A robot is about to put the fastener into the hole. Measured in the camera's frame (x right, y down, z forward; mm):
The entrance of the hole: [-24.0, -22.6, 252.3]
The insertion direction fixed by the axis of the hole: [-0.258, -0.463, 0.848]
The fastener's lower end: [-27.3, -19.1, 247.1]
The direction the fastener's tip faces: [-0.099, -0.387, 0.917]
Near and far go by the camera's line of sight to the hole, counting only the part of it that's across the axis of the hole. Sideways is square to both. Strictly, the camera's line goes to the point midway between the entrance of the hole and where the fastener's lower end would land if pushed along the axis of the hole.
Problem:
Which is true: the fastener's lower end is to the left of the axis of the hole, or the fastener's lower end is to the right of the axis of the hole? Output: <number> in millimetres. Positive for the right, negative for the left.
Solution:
-4.8
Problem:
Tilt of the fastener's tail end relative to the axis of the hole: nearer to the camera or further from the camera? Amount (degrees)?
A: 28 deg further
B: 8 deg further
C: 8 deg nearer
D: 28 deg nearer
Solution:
C
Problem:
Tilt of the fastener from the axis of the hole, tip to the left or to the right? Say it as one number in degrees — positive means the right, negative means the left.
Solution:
+7
